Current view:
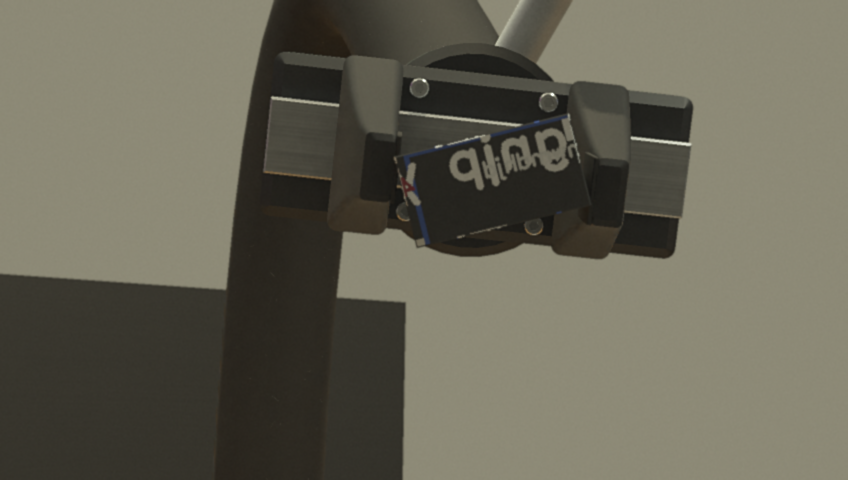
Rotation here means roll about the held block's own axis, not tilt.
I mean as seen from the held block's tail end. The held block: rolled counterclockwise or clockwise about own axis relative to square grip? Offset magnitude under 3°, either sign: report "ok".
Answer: clockwise
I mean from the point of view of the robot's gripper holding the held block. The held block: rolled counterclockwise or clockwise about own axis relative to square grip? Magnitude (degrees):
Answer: 20.2° clockwise
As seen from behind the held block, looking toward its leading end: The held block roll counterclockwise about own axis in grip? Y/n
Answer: no
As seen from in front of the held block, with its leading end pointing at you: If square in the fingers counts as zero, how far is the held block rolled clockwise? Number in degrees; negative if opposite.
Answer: -20.2
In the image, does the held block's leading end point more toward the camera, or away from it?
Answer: toward
